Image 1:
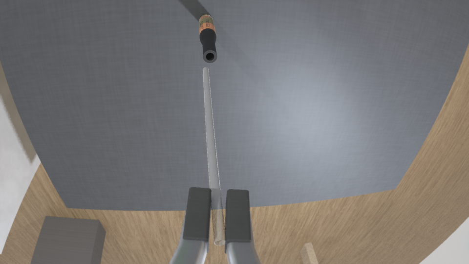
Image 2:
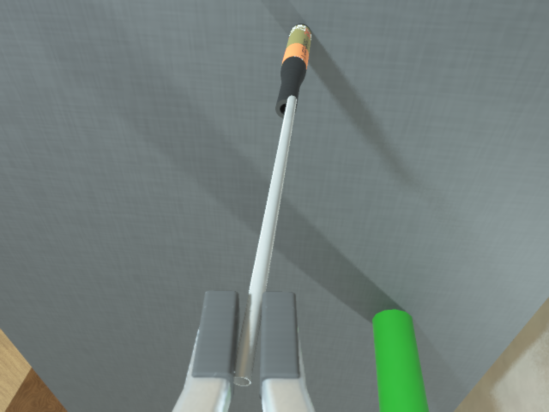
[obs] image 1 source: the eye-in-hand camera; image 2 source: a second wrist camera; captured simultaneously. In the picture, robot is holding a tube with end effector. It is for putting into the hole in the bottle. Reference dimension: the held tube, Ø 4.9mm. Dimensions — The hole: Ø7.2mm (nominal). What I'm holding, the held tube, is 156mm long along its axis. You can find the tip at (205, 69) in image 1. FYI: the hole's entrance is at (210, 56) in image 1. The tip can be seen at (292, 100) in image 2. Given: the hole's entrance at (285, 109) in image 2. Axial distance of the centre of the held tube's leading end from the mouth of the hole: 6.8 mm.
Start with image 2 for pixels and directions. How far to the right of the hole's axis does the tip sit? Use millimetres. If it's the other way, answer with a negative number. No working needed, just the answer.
2.6
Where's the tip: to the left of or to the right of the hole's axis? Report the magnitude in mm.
2.6 mm right
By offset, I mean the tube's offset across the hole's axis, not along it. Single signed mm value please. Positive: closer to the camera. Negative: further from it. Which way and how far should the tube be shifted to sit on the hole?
-9.8
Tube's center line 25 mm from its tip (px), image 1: (206, 83)
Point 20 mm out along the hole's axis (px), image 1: (211, 65)
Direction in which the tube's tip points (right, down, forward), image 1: [-0.12, -0.62, 0.78]
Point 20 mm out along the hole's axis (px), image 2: (282, 126)
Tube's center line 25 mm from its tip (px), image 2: (288, 122)
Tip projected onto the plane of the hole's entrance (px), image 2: (293, 94)
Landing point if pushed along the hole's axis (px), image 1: (205, 66)
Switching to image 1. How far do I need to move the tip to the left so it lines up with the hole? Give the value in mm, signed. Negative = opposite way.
-4.7
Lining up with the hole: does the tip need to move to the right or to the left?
Right
